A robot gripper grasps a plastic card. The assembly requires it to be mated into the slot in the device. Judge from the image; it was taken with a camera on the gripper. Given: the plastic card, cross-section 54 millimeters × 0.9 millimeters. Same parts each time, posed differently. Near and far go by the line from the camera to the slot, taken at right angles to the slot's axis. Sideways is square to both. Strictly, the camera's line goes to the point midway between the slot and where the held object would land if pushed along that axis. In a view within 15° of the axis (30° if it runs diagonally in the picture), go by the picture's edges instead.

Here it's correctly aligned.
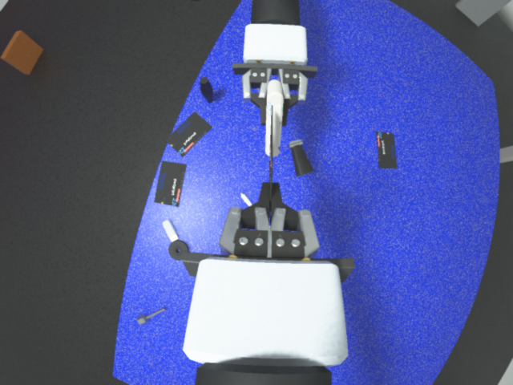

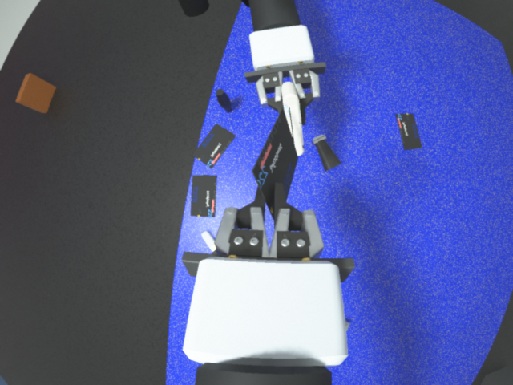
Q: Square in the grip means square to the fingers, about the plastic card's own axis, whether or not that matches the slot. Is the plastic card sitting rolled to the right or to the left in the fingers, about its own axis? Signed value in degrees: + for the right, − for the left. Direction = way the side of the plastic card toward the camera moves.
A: -20
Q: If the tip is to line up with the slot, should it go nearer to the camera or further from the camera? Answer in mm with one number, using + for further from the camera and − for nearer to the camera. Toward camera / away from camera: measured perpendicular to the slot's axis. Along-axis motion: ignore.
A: 7
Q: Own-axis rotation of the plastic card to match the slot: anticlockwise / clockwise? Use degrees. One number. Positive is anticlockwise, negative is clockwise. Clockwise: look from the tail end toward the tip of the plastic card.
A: -8
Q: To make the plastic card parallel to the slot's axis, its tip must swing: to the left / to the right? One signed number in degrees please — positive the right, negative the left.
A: -14
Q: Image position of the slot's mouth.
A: (292, 131)
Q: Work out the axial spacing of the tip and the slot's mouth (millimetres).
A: 16

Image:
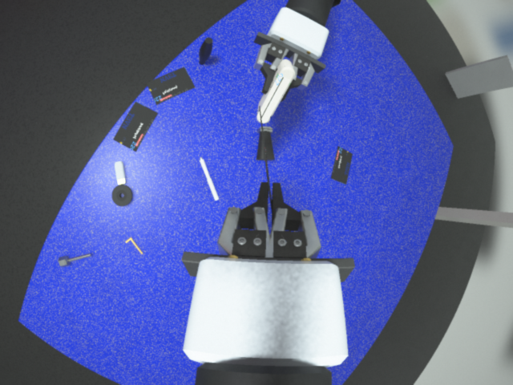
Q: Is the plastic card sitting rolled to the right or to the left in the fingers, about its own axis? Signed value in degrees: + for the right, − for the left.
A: -7
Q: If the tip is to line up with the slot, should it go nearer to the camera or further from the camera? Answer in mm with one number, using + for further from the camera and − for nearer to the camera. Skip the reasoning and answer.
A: -17
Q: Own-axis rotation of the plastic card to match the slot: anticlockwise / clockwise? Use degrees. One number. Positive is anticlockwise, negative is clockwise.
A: -32
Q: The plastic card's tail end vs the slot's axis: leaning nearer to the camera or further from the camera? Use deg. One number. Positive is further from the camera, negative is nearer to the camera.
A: 2
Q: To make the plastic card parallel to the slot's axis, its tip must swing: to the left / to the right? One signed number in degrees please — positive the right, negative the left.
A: 5
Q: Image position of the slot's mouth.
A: (271, 99)
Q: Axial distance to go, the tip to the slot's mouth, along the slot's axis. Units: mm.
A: Can't tell exactly at this size: roughly 31 to 56 mm. A closer look would settle it.

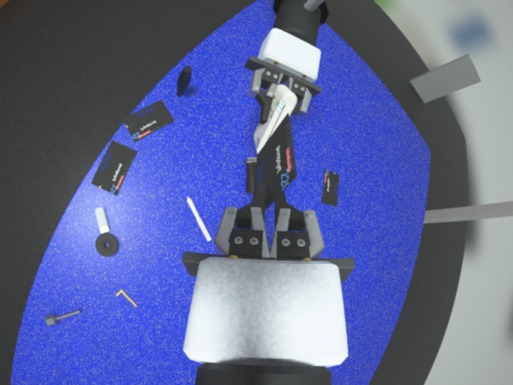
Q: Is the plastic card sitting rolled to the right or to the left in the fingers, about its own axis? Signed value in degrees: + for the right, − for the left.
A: 30
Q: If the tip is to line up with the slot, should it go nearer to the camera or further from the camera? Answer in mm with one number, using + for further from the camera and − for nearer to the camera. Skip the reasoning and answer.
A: -2
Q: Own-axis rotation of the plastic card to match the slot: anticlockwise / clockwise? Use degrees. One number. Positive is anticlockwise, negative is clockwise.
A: 6
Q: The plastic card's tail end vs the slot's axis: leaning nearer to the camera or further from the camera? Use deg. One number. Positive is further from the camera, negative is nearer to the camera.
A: 3
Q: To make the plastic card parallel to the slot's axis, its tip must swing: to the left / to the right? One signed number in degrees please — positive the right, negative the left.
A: -10
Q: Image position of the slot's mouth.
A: (272, 129)
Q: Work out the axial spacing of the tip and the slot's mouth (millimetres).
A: 5

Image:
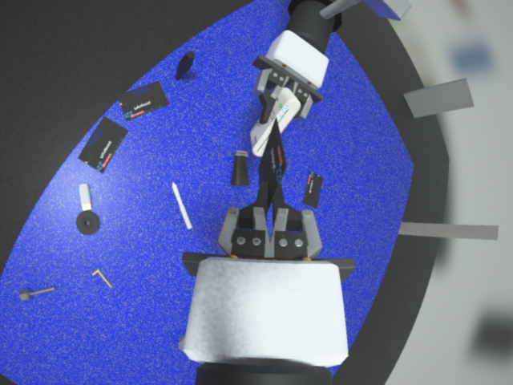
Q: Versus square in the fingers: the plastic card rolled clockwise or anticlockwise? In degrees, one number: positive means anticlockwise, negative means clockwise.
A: -16
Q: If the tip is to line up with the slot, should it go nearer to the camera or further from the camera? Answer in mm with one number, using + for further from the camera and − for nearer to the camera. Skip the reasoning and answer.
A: -6
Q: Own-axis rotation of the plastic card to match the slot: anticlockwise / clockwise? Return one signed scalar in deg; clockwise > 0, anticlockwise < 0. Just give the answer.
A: 16
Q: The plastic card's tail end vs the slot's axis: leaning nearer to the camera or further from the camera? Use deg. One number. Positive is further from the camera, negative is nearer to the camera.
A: -5
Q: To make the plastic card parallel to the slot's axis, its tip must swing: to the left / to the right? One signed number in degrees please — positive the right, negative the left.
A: -4
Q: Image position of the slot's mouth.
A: (271, 131)
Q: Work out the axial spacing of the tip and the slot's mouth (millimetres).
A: 7

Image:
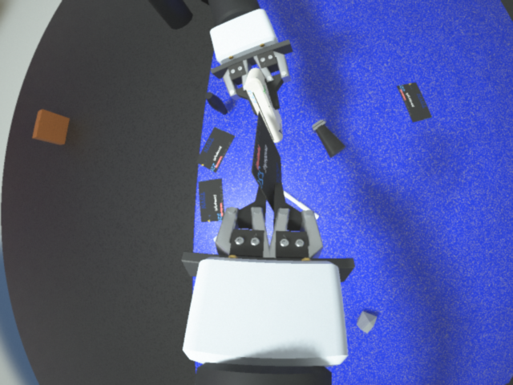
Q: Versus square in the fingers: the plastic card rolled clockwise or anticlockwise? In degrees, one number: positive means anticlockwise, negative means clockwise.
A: 24
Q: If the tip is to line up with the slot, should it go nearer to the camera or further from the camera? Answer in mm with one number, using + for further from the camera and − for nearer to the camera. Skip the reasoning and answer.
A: -14
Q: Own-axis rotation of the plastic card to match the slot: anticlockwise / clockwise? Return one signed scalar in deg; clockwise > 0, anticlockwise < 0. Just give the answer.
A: 1
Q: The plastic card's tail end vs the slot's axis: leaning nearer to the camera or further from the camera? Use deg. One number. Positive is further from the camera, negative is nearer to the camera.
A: -1
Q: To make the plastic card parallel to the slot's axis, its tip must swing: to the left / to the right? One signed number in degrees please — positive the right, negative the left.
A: 0
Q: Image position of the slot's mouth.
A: (264, 117)
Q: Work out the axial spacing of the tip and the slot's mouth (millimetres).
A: 9

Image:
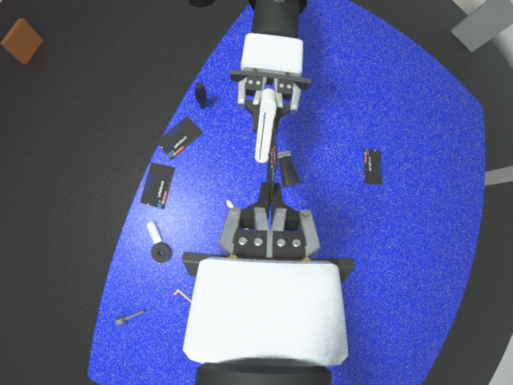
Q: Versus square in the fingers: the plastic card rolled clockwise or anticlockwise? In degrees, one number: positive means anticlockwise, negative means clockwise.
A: -5
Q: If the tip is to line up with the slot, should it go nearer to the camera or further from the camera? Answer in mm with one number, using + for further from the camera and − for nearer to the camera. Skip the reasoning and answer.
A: -2
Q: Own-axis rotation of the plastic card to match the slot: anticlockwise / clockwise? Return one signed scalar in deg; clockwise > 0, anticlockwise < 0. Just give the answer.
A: 0
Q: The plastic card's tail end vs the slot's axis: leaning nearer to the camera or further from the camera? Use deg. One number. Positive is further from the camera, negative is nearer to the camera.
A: -5
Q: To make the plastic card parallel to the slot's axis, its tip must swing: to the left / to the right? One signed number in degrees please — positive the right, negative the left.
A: 0
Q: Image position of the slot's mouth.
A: (262, 137)
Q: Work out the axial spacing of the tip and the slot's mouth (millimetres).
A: 10

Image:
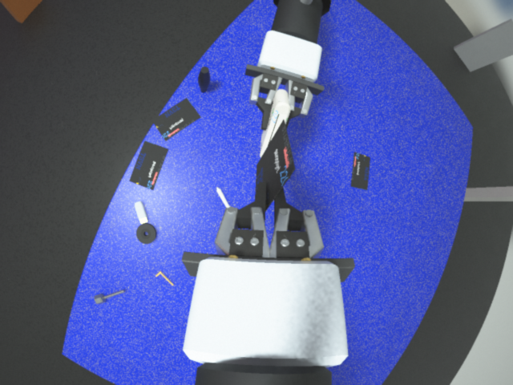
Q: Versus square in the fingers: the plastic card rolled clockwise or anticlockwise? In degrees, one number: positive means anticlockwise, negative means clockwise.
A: -26
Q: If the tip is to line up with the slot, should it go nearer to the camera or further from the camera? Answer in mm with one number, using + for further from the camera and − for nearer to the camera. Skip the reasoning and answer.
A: 2
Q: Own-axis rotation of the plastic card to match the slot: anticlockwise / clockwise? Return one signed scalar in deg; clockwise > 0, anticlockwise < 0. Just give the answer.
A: -12
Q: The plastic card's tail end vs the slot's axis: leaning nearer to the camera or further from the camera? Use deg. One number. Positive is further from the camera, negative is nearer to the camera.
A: -7
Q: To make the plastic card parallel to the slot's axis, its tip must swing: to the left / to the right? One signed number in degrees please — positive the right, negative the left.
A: 2
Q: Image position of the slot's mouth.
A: (270, 137)
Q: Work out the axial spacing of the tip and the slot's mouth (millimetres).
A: 14
